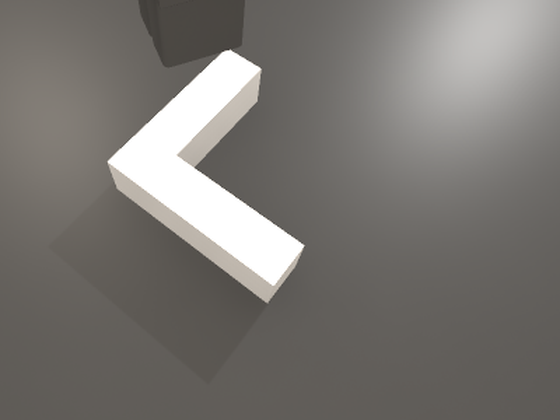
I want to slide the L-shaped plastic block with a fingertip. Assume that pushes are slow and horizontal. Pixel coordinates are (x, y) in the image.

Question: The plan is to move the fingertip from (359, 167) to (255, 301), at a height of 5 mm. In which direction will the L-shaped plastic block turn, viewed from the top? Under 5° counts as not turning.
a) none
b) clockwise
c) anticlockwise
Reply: b
